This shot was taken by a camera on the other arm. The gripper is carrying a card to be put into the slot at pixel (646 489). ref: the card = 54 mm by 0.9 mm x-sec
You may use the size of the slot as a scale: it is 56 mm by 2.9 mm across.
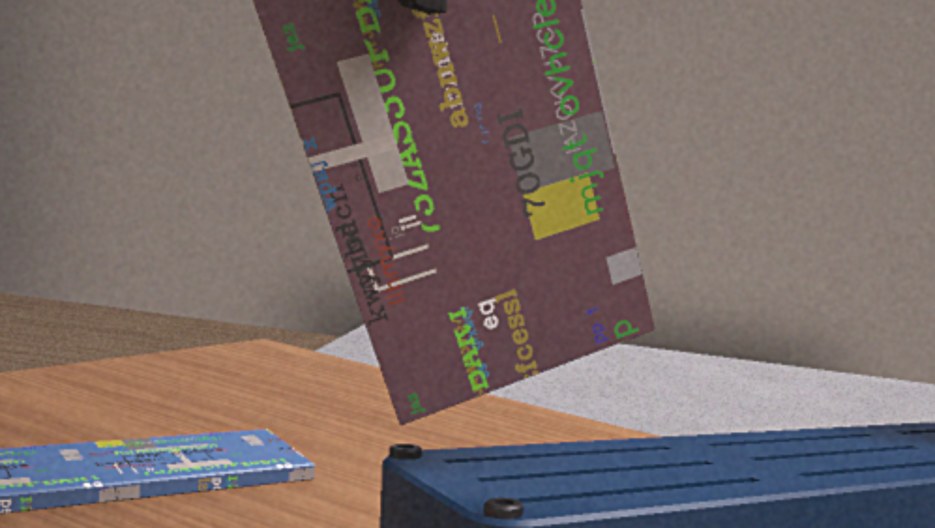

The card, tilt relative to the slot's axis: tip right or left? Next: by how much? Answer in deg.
17.5° right
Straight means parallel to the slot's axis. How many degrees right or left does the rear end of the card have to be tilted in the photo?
17.5° right.
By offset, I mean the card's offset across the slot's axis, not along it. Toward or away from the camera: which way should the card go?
Toward the camera
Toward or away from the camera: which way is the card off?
Away from the camera
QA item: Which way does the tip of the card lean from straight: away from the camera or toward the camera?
The tip leans 13.0° away from the camera.
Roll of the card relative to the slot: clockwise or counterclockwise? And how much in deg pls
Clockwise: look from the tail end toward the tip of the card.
8.9° clockwise
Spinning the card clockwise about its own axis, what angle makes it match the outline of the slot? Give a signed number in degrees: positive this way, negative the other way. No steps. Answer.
-8.9
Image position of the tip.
[533, 375]
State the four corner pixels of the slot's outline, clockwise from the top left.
[512, 499], [752, 477], [761, 480], [520, 503]
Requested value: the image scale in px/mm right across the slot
5.2
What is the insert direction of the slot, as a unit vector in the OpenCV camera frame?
[-0.08, 0.98, 0.17]
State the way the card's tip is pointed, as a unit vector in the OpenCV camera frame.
[0.23, 0.90, 0.37]
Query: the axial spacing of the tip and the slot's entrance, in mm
19
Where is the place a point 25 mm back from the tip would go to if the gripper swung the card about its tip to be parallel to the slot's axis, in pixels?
[541, 244]
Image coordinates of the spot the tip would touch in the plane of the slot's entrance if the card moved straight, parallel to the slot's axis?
[526, 473]
